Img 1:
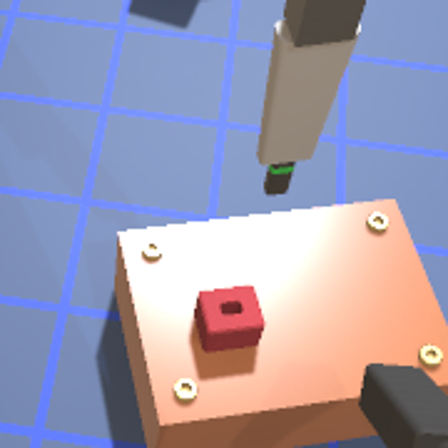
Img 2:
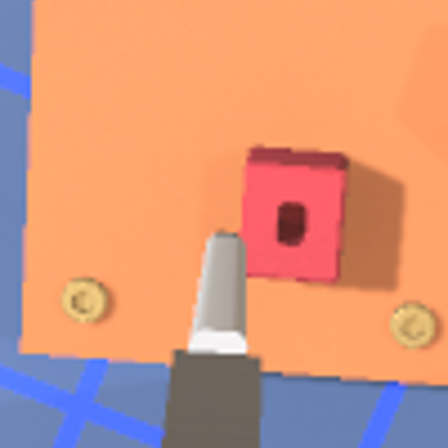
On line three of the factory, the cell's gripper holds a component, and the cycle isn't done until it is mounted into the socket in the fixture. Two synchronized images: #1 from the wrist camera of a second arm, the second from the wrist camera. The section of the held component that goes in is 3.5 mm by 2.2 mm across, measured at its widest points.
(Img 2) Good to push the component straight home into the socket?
Not yet. Tilt the component's back end 2.1° left and 2.7° up in the image, pivoting on its tip. Move the component 4.0 mm right and 4.2 mm down in the image. Then slide it straight in.
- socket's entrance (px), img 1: (231, 307)
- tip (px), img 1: (275, 189)
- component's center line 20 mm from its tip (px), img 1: (298, 100)
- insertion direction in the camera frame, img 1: [-0.03, 0.52, 0.85]
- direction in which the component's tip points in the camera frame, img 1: [0.01, 0.48, 0.88]
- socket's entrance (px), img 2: (292, 224)
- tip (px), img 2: (225, 253)
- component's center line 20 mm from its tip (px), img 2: (219, 339)
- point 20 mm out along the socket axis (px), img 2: (283, 284)
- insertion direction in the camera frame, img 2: [-0.01, -0.30, 0.95]
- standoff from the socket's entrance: 26.7 mm
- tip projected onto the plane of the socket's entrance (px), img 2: (244, 176)
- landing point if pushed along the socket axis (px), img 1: (247, 283)
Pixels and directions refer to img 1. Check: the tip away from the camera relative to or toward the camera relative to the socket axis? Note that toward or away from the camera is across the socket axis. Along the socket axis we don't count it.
away
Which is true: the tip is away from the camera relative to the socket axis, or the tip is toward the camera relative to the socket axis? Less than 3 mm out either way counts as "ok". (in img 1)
away
